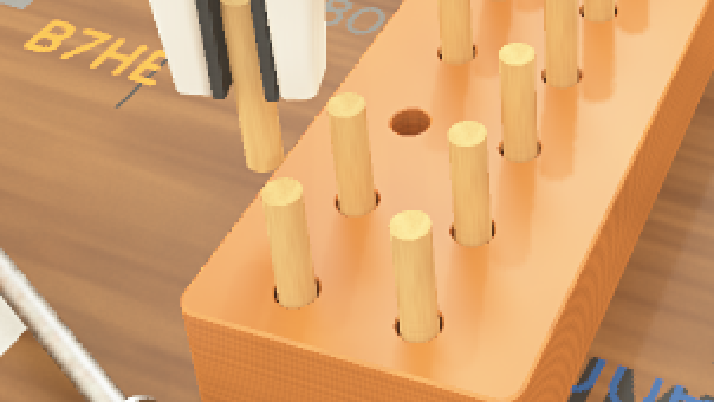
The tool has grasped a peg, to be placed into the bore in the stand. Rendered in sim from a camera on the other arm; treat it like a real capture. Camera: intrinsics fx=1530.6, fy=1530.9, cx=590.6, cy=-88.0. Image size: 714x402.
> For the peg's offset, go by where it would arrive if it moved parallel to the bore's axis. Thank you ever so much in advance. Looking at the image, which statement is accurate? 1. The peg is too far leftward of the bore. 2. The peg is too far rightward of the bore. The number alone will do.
1
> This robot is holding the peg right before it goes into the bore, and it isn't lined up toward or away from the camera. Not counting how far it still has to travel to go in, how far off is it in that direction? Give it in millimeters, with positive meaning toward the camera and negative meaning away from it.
+16.6 mm
